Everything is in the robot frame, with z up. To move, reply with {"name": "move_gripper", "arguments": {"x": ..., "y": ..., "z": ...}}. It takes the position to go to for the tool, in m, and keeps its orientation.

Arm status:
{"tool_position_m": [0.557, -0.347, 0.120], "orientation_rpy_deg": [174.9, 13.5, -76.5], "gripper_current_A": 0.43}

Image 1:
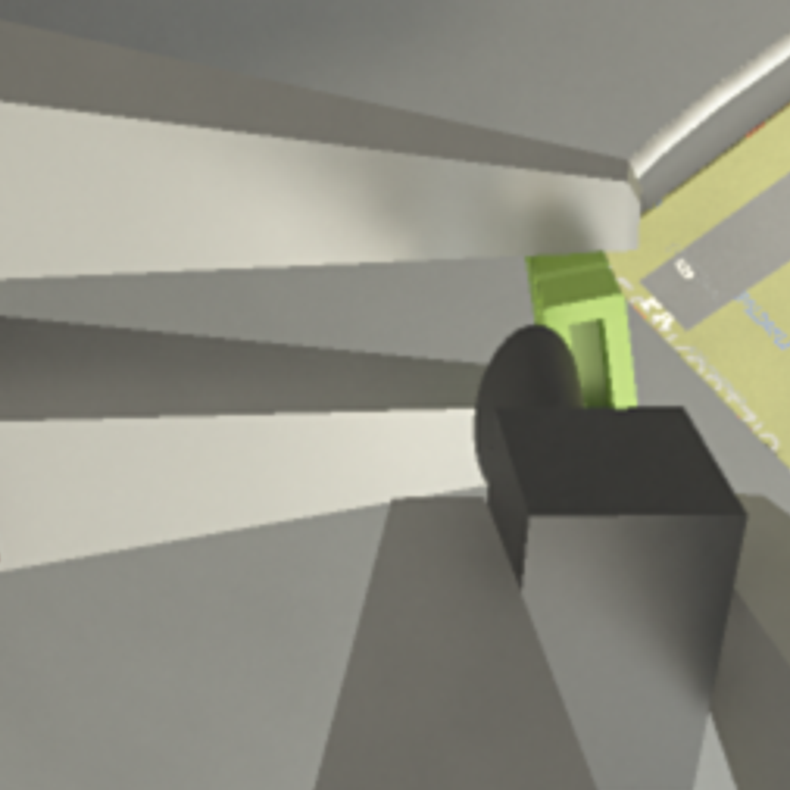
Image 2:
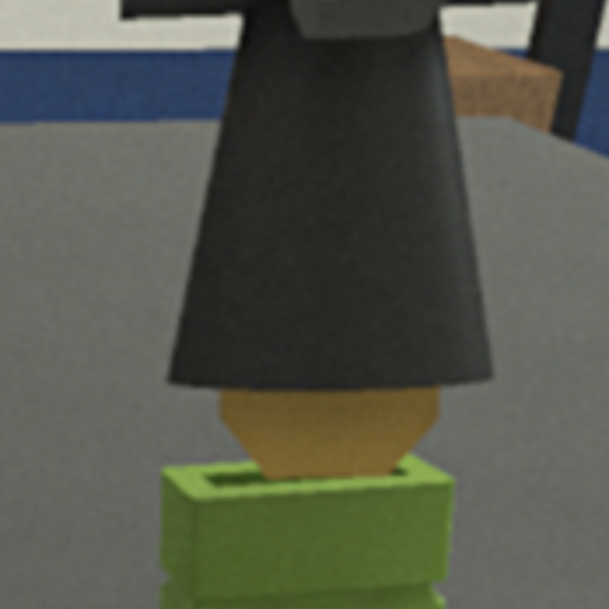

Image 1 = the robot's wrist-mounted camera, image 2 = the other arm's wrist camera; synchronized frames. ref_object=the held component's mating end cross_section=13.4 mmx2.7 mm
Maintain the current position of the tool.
{"name": "move_gripper", "arguments": {"x": 0.557, "y": -0.347, "z": 0.120}}
